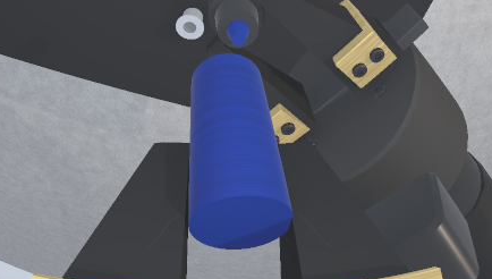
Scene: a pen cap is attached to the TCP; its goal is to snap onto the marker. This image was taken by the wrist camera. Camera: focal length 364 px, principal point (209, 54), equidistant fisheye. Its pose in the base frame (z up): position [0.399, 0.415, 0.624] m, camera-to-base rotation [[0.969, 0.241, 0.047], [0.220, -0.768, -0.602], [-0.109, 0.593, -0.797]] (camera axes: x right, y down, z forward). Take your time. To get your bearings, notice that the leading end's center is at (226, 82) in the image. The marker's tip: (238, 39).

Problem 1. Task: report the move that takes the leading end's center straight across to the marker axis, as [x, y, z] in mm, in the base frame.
[3.8, 1.7, -0.5]
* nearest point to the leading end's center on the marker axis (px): (243, 80)

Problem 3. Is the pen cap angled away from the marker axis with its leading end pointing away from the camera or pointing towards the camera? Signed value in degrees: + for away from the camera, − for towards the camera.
-1

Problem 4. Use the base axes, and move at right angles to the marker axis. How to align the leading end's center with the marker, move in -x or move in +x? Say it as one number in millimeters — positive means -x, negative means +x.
-3.8
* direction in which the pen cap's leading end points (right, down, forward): [-0.03, -0.52, 0.85]
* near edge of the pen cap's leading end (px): (224, 52)
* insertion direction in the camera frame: [0.02, -0.52, 0.86]
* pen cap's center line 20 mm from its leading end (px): (232, 140)
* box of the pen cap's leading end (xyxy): [191, 52, 261, 109]
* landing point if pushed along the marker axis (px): (225, 41)

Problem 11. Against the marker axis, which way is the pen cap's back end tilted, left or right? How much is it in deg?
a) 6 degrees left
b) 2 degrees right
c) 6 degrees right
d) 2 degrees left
b

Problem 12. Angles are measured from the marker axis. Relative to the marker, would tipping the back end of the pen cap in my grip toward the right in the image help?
No

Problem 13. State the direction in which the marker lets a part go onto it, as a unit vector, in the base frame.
[-0.07, -0.11, -0.99]
